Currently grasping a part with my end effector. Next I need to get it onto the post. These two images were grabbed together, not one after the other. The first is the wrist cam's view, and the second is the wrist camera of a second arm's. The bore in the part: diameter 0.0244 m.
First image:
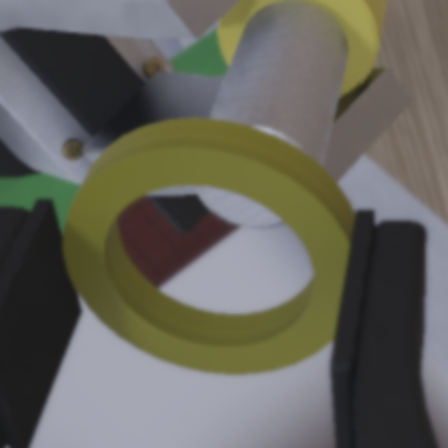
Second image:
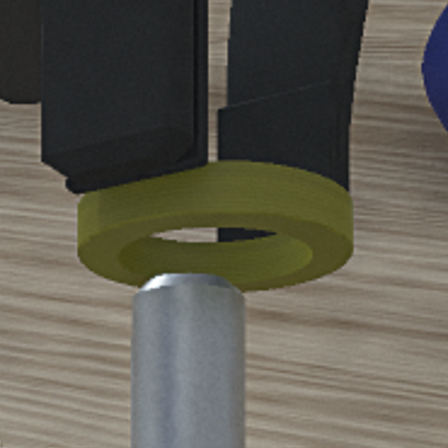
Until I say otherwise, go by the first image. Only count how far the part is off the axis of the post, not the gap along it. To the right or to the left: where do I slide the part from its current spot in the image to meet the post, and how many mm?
To the right, 2.0 mm

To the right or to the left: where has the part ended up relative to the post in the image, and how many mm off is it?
To the left, 2.0 mm

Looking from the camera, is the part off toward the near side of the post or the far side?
Far side

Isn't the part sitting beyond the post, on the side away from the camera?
Yes
